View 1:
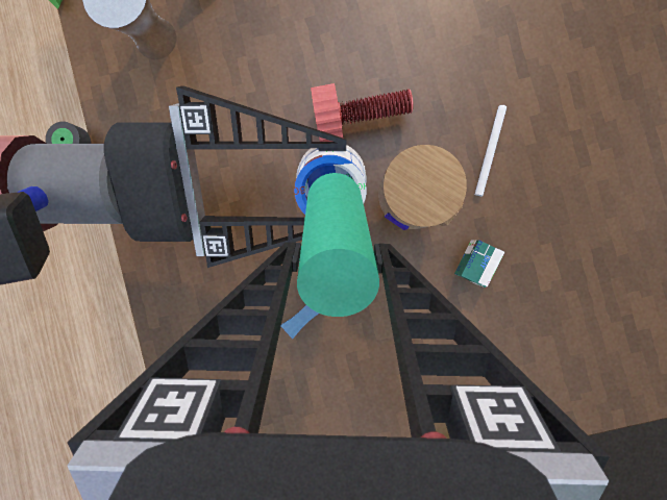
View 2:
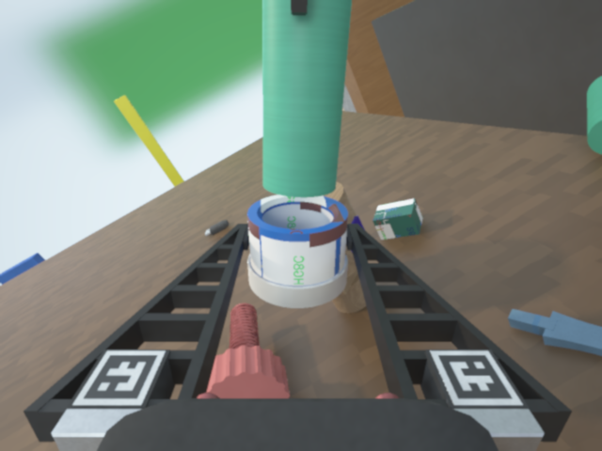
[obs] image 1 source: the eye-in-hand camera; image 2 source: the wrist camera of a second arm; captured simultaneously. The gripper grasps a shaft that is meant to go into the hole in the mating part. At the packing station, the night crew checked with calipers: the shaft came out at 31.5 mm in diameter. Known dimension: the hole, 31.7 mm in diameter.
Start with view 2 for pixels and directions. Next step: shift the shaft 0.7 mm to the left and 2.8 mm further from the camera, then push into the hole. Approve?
No. That move goes the wrong way. Swing the shaft's rear end 2.3° to the left, pivoting on its tip. Shift the shaft 0.7 mm to the left and 2.8 mm nearer to the camera. Then guide it straight in.
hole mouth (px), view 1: [330, 191]
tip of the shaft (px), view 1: [334, 199]
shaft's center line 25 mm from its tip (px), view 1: [335, 217]
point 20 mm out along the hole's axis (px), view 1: [329, 203]
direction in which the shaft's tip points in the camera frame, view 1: [-0.01, -0.47, 0.88]
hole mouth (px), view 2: [297, 210]
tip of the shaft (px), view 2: [299, 185]
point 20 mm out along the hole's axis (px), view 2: [297, 166]
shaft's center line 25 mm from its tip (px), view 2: [301, 126]
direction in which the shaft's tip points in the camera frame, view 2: [-0.04, 0.92, 0.39]
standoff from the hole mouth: 11.0 mm
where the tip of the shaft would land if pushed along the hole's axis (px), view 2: [299, 208]
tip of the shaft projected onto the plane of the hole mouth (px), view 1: [334, 192]
